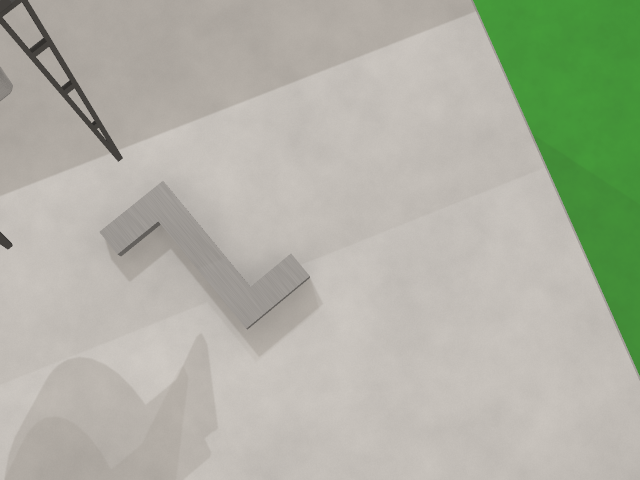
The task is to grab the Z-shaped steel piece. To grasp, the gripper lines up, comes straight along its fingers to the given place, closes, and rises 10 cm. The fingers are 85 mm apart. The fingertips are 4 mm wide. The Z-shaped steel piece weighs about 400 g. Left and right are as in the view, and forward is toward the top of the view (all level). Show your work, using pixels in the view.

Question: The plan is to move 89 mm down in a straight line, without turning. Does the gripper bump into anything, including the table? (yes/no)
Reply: Path of the gripper's tip: (65, 202) to (98, 223)
Height above the table: 75 mm to -14 mm
After 74 mm, a finger hits the table at (45, 256).
Answer: yes
